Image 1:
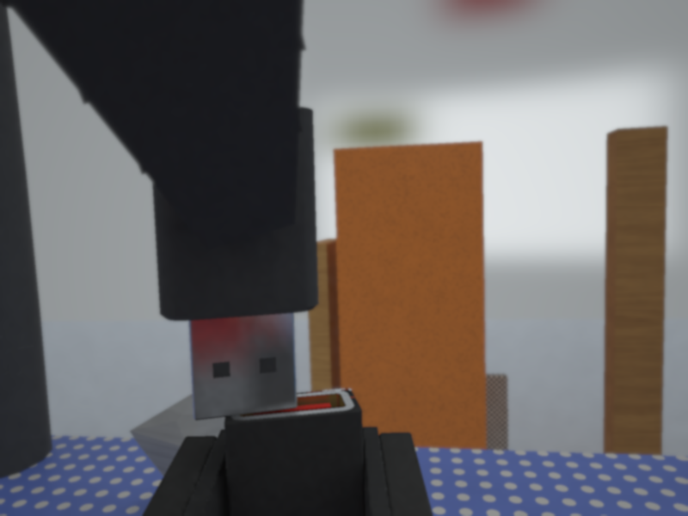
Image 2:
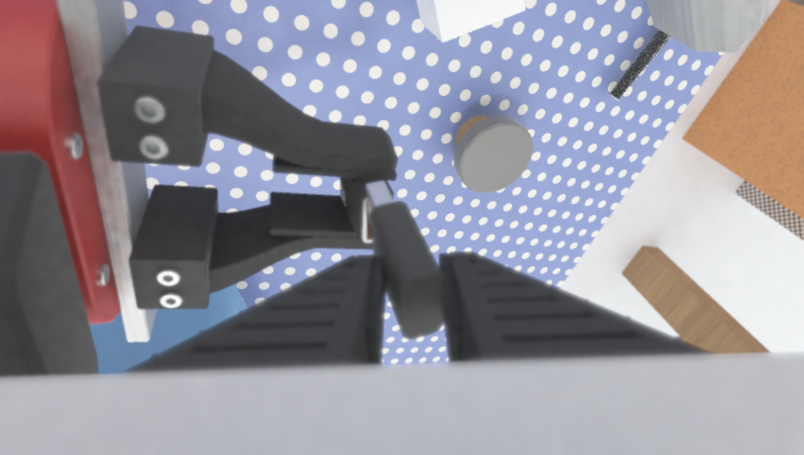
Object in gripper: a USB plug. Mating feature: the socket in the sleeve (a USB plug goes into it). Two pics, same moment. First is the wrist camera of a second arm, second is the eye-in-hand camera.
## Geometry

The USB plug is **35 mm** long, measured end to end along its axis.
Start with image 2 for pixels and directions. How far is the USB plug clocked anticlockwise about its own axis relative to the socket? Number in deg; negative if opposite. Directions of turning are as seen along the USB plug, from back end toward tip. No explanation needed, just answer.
5
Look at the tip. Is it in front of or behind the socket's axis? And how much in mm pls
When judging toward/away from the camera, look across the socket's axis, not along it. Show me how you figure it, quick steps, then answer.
Image 2: tip at (376, 201), socket at (376, 219)
Image 1: tip at (245, 407), socket at (292, 404)
Let g be the gap along the axis, d the offset away from image 2's camera, and s the offset to the right in image 2
s ≈ 1.8 mm
In image 2 it looks -3.9 mm out along the axis: 0.66 g + 0.75 d - 0.01 s = -3.9
In image 1 it looks 0.0 mm out along the axis: 0.94 g + 0.14 d + 0.32 s = 0.0
Solving: g = 0.2 mm, d = -5.3 mm
So: 5.3 mm in front
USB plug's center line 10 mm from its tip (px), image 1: (242, 326)
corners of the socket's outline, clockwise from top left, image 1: (240, 402), (340, 393), (347, 407), (239, 417)
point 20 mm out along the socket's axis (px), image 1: (285, 242)
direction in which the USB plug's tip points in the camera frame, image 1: [0.02, 1.00, 0.09]
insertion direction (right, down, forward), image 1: [0.03, 1.00, 0.07]
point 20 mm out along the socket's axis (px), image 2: (401, 273)
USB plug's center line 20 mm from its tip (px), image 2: (400, 256)
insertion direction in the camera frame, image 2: [-0.32, -0.61, 0.72]
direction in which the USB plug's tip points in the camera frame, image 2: [-0.30, -0.62, 0.73]
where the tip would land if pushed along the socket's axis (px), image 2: (376, 201)
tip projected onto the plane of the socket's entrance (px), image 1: (245, 409)
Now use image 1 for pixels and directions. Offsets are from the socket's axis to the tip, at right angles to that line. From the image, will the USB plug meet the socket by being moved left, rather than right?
No
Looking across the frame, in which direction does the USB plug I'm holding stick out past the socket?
To the left.
